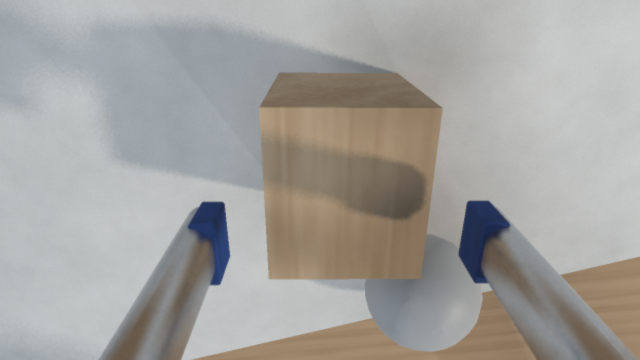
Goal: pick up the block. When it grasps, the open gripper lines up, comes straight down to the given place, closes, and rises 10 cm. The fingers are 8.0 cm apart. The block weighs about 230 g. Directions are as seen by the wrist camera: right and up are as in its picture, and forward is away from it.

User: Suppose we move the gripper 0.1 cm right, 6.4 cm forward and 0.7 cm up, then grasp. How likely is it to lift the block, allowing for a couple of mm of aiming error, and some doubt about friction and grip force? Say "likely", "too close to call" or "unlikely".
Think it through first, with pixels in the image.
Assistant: Open fingertips: (260, 200) and (419, 199)
Their height above the table: 3.8 cm
Way in: clear.
The fingers overlap it by 4.4 cm from their tips.
Width at the pads: 6.3 cm
Once gripped, the pads press on it head-on.
Weight: about 230 g
Center of mass: (341, 163), 2.1 cm horizontally from the middle of where it's gripped
The pads can hold that.
Answer: likely

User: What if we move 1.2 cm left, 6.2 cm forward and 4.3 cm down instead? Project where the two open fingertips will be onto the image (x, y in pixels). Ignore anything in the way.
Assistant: (232, 301) and (392, 300)

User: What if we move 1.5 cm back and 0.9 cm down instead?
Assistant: (216, 267) and (479, 265)

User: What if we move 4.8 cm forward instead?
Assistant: (252, 216) and (424, 216)

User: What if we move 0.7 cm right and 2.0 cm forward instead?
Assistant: (258, 223) and (461, 222)
